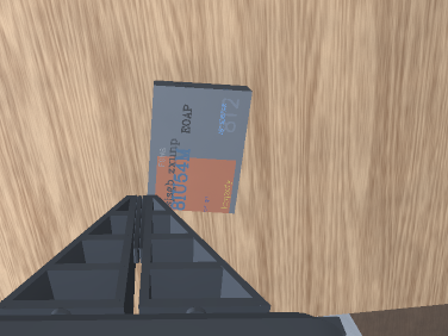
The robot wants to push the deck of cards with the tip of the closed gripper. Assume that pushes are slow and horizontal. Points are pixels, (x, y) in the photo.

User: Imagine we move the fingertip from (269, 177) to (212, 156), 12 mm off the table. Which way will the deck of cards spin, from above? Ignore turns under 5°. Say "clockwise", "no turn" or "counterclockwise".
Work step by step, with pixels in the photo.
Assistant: In the photo, it goes mostly left.
The center of mass is at (195, 148).
The push's line passes through the center of mass.
Pushing left, through the center of mass, slides it with almost no turn.
Answer: no turn
